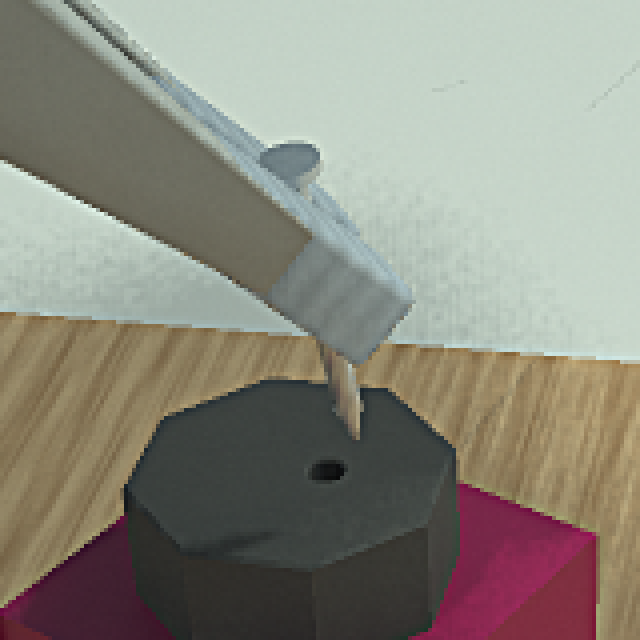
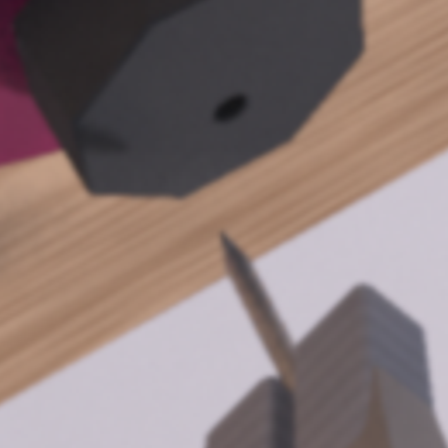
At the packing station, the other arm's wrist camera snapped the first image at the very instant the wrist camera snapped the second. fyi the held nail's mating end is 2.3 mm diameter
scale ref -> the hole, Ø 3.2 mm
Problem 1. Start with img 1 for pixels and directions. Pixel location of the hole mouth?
x=325, y=470
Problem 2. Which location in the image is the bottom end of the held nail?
x=356, y=439
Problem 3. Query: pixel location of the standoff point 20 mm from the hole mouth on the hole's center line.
x=309, y=264
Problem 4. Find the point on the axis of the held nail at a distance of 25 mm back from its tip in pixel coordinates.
x=291, y=179
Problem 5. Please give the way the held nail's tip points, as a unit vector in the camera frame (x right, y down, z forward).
[0.18, 0.67, 0.72]
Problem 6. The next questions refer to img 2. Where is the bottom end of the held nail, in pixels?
x=221, y=232
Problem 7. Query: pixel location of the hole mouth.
x=230, y=109
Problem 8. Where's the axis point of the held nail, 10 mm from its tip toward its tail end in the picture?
x=270, y=327
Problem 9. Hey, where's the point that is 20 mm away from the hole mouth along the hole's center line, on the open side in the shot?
x=357, y=297
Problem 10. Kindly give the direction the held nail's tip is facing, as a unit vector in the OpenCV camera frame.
[-0.41, -0.58, 0.71]
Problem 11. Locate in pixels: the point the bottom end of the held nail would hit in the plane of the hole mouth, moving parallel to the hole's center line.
x=179, y=166
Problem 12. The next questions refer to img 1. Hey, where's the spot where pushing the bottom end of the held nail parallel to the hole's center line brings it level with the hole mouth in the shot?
x=361, y=511
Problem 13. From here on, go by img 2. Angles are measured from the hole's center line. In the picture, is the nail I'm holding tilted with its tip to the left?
No
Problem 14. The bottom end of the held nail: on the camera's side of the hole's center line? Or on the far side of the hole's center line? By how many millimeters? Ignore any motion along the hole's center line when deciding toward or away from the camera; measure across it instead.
far side, 3.2 mm
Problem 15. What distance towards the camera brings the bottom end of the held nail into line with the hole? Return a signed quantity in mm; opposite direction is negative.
+3.2
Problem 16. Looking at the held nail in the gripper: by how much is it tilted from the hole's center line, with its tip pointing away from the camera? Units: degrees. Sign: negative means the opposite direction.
+8
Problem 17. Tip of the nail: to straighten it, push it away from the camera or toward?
Toward
